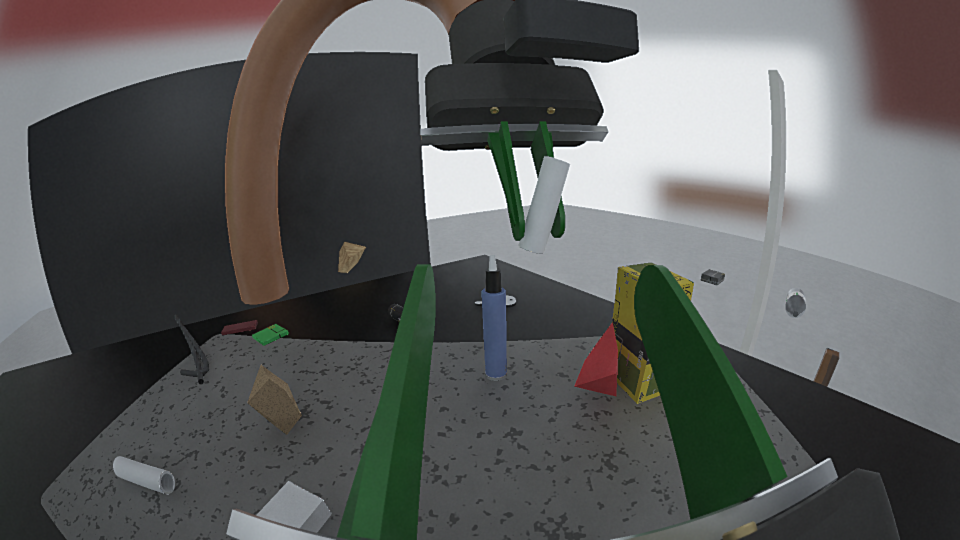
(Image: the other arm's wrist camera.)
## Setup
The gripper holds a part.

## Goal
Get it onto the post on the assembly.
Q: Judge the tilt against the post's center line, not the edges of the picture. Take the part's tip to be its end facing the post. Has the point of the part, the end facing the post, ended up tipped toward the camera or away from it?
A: Toward the camera
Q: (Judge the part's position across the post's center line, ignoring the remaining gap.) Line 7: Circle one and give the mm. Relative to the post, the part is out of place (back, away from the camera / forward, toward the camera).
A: Forward, toward the camera, 21 mm
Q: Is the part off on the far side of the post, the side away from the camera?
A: No
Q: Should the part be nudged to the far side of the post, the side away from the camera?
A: Yes
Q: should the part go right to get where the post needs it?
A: no
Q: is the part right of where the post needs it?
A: yes
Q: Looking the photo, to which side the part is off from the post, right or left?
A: Right
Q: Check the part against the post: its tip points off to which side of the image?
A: Left
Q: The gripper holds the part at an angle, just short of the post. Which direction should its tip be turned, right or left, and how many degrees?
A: Right, 17 degrees
